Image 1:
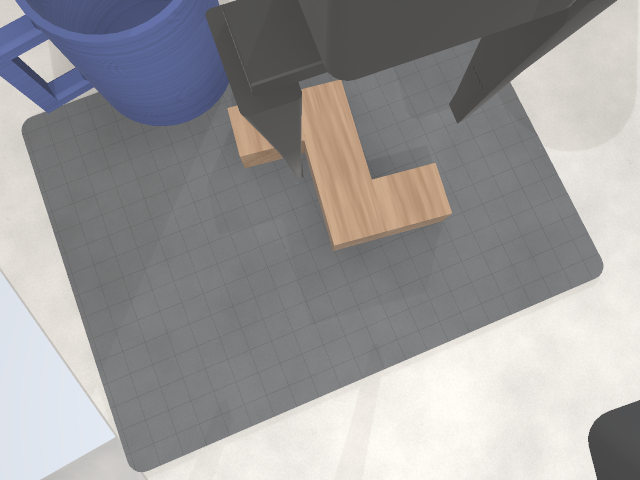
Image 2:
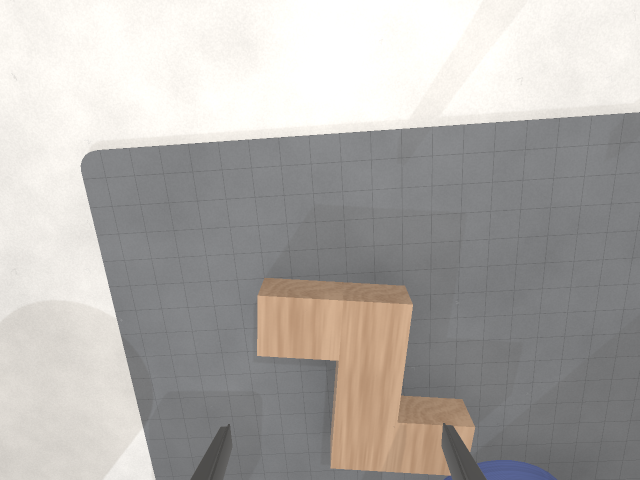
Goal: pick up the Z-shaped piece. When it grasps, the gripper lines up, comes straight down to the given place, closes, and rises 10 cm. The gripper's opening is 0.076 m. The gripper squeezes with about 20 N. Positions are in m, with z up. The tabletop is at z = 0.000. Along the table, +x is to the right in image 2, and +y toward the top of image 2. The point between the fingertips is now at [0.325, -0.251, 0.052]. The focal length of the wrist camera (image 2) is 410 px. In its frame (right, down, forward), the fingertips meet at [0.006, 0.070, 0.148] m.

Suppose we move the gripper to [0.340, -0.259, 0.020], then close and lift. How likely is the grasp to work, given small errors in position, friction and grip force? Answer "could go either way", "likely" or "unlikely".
could go either way

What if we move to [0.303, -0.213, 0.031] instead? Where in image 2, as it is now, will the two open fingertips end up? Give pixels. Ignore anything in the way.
[179, 313] and [376, 310]

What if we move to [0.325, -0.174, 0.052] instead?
[215, 232] and [464, 227]

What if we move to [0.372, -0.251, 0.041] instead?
[358, 414] and [556, 413]

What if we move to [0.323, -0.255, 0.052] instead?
[225, 443] and [434, 442]
